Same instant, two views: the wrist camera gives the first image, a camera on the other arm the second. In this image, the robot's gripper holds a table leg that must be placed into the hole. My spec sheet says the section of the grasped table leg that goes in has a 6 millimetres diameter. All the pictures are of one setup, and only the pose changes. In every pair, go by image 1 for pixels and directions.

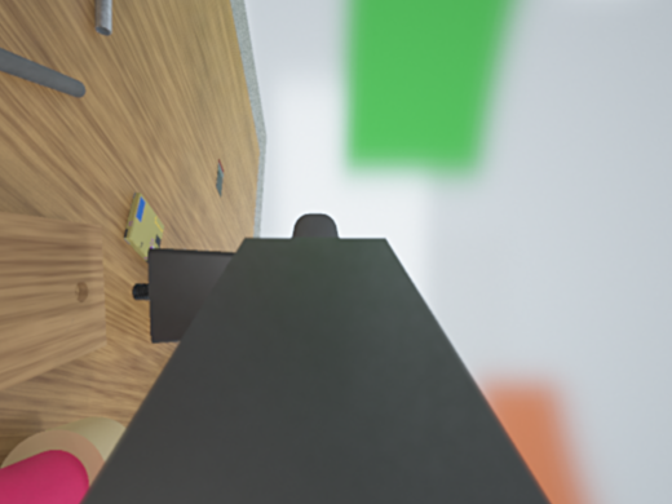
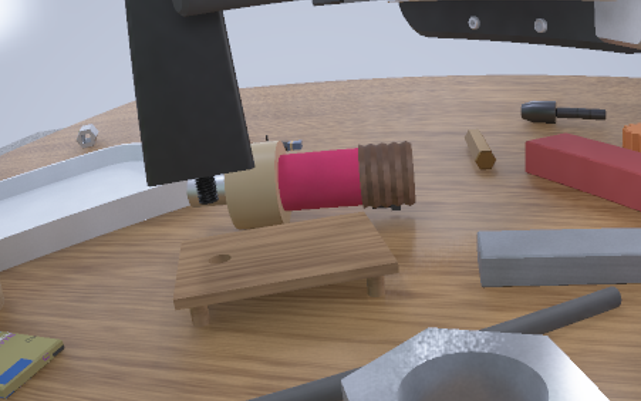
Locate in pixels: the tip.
x=136, y=291
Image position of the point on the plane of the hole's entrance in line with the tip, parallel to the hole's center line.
x=81, y=291
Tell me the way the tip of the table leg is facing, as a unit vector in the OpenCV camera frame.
[-1.00, 0.00, 0.00]
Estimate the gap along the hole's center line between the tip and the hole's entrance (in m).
0.0180

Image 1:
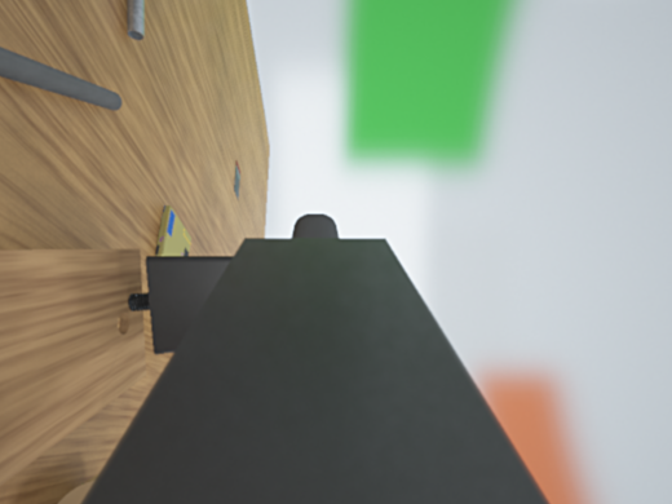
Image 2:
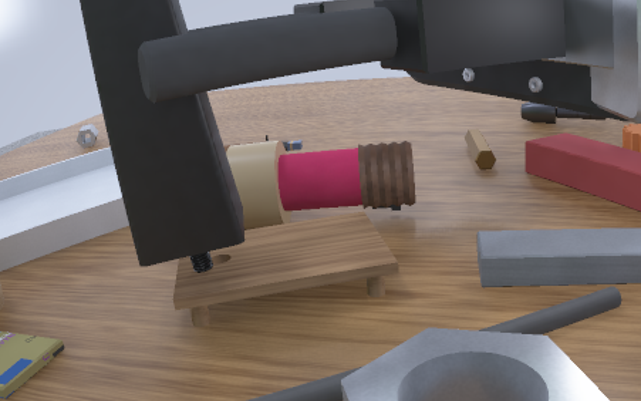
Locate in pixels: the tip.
x=131, y=302
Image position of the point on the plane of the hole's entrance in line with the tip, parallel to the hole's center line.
x=130, y=302
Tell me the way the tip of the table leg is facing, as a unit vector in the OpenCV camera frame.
[-1.00, 0.06, -0.07]
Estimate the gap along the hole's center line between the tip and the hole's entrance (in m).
0.0004

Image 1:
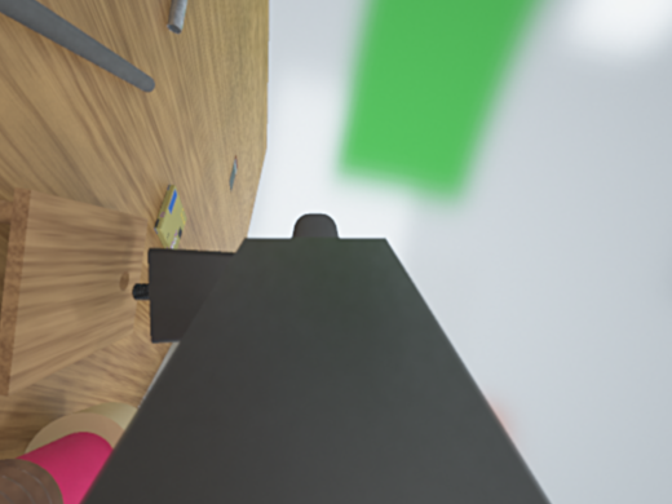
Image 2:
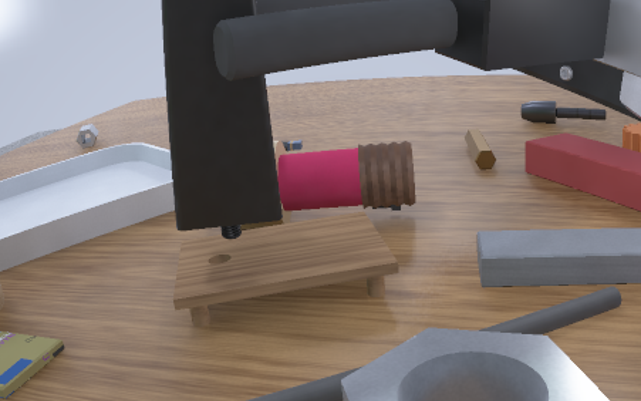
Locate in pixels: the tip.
x=136, y=291
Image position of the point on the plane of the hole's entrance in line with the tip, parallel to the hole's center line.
x=117, y=288
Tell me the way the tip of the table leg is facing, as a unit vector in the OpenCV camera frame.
[-1.00, 0.00, 0.00]
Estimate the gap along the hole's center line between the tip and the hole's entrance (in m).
0.0061
